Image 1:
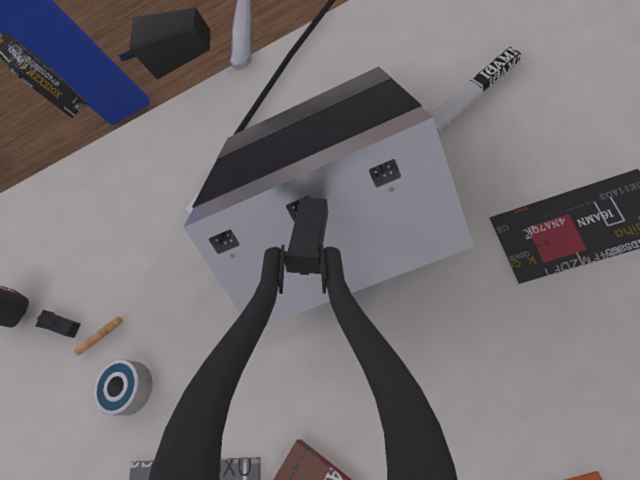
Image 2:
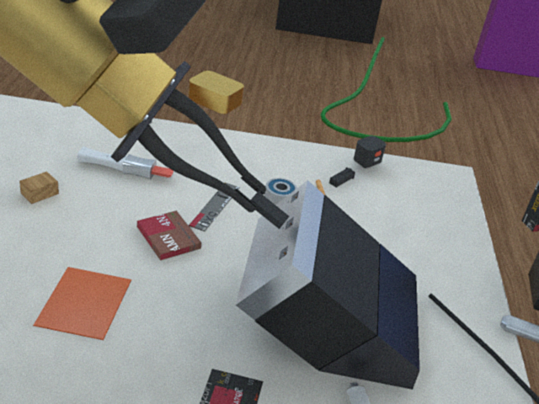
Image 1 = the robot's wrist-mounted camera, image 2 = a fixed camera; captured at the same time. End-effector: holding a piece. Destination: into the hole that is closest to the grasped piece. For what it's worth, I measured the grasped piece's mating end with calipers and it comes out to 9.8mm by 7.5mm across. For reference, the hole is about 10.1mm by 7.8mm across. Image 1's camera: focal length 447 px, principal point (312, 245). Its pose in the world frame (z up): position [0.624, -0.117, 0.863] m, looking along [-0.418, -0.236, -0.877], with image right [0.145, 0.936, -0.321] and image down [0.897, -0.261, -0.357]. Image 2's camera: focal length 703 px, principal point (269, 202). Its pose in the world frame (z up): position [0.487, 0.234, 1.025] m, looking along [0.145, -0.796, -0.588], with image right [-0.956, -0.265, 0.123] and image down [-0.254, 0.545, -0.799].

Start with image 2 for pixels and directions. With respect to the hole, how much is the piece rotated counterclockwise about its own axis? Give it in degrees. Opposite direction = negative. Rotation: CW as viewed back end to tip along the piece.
-20

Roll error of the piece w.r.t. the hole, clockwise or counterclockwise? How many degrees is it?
20° clockwise

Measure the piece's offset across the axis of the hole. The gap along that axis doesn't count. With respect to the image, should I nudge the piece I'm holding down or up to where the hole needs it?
up

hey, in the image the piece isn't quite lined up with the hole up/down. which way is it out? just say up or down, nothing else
down

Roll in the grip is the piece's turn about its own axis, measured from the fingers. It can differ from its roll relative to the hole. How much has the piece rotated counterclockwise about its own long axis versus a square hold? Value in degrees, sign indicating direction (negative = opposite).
6

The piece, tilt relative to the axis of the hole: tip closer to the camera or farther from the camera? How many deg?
20° closer

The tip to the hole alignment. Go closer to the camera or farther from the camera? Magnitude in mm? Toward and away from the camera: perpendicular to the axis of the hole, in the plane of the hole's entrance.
5.3 mm farther
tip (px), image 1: (314, 206)
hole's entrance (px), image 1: (301, 208)
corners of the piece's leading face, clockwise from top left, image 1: (299, 197), (327, 198), (328, 214), (302, 213)
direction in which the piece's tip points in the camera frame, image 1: [0.14, -0.72, 0.68]
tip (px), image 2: (284, 222)
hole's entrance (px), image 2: (289, 223)
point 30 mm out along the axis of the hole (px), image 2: (258, 196)
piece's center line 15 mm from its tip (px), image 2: (267, 209)
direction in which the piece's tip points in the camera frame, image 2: [0.78, 0.62, -0.03]
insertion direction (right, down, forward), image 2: [0.72, 0.62, 0.31]
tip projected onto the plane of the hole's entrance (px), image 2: (289, 227)
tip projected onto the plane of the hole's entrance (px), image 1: (314, 200)

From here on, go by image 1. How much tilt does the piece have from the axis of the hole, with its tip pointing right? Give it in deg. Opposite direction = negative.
10

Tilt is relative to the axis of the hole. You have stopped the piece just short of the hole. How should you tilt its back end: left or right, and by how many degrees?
Right, 10°
